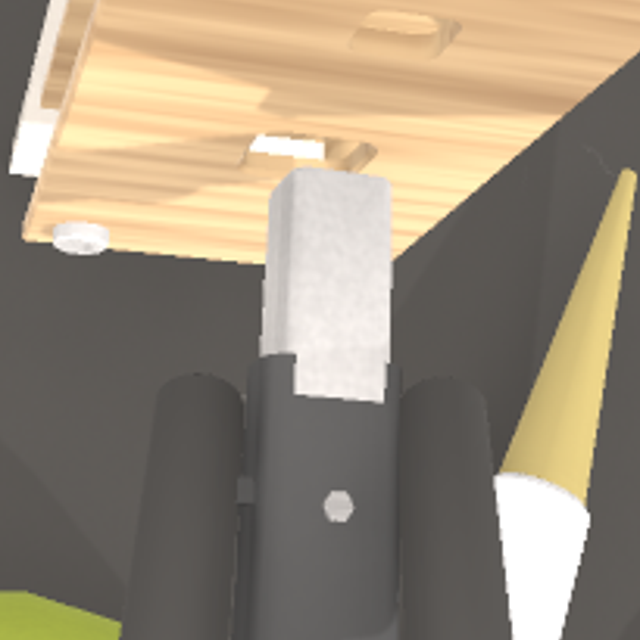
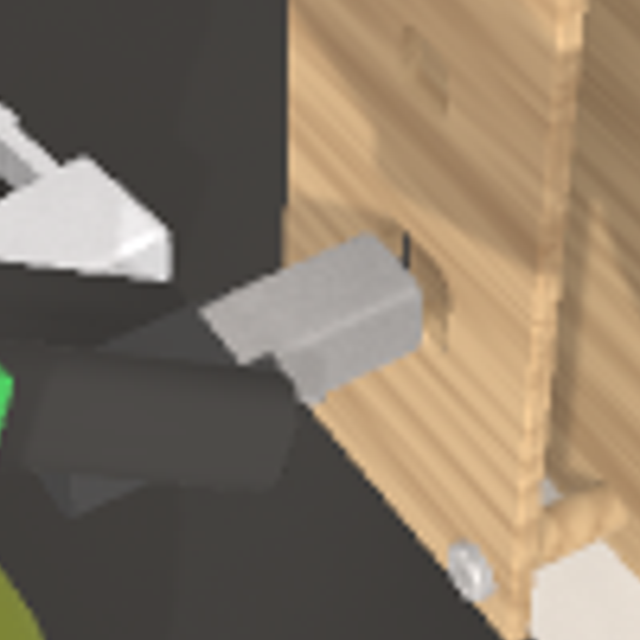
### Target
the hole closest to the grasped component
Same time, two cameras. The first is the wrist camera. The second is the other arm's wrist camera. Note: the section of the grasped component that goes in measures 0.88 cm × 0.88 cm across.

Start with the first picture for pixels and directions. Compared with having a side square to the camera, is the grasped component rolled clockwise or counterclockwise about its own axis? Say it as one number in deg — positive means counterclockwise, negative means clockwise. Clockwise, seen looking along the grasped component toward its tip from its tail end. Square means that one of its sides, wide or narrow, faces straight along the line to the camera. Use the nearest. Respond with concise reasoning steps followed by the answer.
Across its tip, its midline runs from (282, 179) to (376, 192)
Square to the camera, that would run from (280, 184) to (379, 188)
So it's rolled about 18° clockwise
=> -18

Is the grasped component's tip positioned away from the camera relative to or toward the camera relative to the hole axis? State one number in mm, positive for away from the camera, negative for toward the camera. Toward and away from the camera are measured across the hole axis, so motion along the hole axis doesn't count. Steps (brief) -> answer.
The first picture: tip at (329, 186), hole at (305, 159)
The second picture: tip at (395, 289), hole at (413, 285)
Let g be the gap along the axis, d the offset away from the first picture's camera, and s the offset to the right in the first picture
s ≈ 2.1 mm
In the first picture it looks 2.2 mm out along the axis: 0.93 g + 0.36 d = 2.2
In the second picture it looks -0.3 mm across the axis (down is positive): 0.82 d + 0.58 s = -0.3
Solving: g = 3.1 mm, d = -1.9 mm
=> -1.9

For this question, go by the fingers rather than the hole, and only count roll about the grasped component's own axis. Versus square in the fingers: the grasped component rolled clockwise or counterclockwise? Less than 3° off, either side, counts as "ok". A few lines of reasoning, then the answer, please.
Across its tip, its midline runs from (282, 179) to (376, 192)
Square in the fingers, that would run from (280, 184) to (379, 187)
So it's rolled about 18° clockwise
=> Clockwise

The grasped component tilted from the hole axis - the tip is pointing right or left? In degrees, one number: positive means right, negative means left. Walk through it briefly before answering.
Tip at (329, 186)
30 mm back along its center line: (316, 574)
If it were straight, that would be at (324, 574)
The difference has a component of 8.0 px left
At about 13.53 px/mm, that's 8.0 / 13.53 = 0.6 mm
Its tail end leans asin(0.6 / 30) = 1° that way, so its tip points right
=> 1

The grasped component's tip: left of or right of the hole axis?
Right

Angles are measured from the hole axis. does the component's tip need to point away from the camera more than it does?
yes

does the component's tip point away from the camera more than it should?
no

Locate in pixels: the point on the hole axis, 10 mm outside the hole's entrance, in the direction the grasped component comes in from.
(303, 271)

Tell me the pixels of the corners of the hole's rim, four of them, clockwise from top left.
(264, 131), (378, 145), (343, 184), (236, 171)

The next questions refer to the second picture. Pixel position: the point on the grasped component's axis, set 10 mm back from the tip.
(299, 333)

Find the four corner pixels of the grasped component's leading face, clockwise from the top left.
(369, 227), (422, 288), (420, 351), (368, 291)

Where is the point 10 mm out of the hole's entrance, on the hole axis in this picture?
(319, 326)

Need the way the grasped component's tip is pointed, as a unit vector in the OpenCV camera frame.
[0.89, -0.35, 0.30]

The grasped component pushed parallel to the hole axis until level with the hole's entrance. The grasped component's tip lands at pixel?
(424, 276)

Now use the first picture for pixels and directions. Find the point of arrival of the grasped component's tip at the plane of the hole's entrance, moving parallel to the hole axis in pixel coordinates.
(330, 151)
